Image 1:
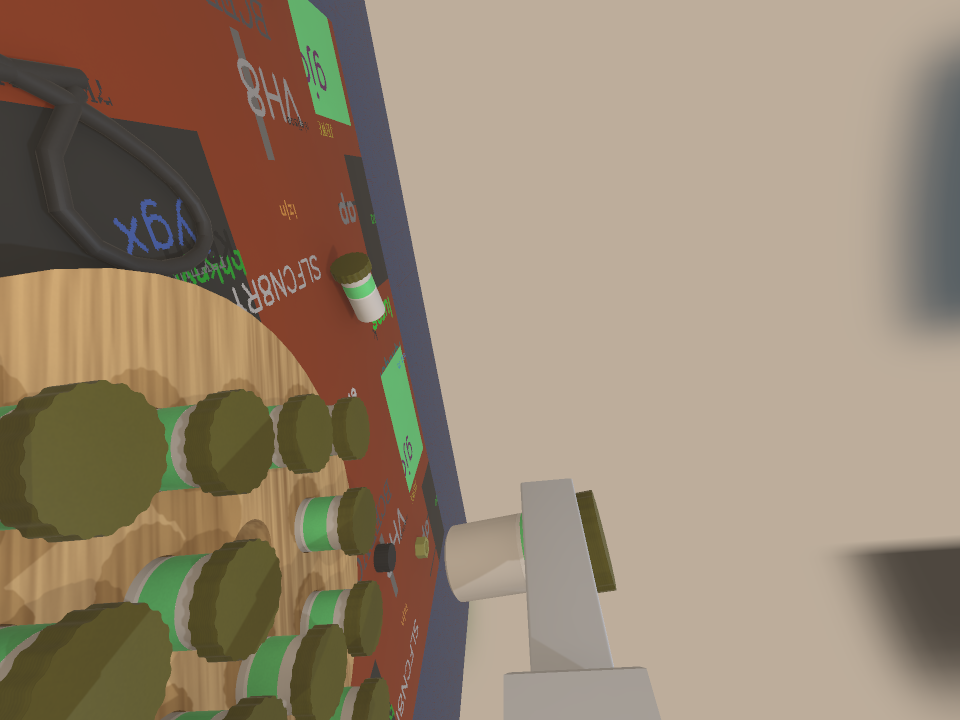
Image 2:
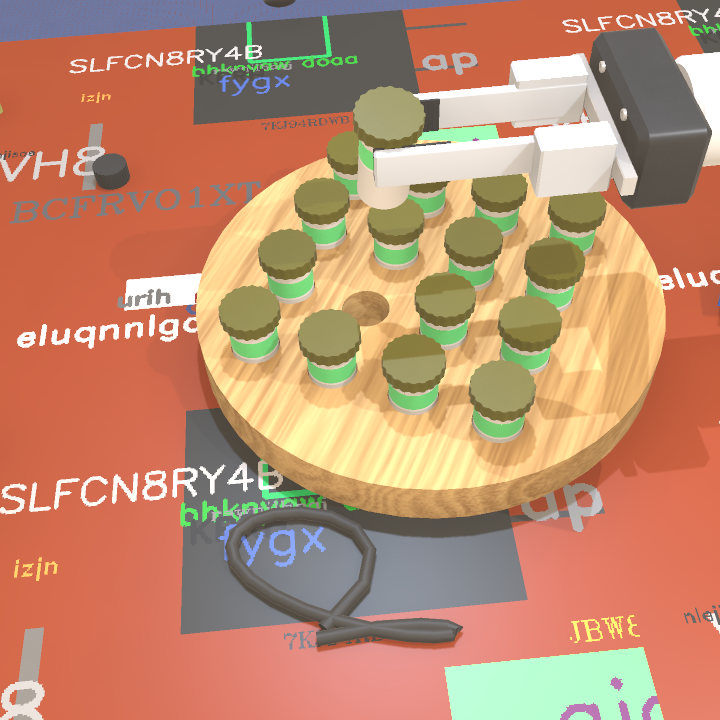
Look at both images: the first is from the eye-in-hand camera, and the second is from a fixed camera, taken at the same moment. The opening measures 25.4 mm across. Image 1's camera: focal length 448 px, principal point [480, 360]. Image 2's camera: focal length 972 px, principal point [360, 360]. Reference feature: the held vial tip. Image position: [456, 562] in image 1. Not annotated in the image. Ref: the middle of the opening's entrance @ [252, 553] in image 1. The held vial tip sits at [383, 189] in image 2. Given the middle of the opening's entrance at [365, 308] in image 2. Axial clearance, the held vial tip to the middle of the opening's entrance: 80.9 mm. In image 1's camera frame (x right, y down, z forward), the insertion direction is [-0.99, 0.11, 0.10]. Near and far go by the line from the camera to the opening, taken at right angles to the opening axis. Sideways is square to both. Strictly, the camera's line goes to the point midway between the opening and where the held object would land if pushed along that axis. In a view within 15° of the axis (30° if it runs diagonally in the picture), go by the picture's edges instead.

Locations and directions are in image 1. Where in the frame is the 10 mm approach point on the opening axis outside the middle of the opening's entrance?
[276, 552]

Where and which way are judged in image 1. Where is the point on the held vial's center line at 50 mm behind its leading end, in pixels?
[600, 538]

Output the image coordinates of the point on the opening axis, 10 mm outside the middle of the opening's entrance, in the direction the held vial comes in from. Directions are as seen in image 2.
[365, 295]

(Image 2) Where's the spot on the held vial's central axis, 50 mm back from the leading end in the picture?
[389, 114]

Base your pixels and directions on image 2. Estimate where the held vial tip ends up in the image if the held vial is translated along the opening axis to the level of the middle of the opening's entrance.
[385, 305]

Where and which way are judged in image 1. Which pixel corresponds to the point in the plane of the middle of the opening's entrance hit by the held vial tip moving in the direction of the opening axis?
[238, 578]

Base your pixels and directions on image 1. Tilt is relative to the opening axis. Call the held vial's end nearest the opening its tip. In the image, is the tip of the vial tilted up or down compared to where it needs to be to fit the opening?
down

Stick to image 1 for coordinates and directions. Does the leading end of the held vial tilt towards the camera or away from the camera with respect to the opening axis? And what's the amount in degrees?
Away, 8.8°

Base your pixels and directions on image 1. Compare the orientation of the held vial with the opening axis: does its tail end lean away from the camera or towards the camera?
Towards

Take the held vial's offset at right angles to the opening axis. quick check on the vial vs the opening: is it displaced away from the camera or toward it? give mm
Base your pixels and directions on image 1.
toward the camera, 7 mm

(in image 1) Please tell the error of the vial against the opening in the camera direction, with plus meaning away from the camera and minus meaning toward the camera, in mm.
-7 mm

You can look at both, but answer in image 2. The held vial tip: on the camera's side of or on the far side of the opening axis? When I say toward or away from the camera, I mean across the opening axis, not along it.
Far side

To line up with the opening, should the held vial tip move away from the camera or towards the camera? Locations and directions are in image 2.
Towards
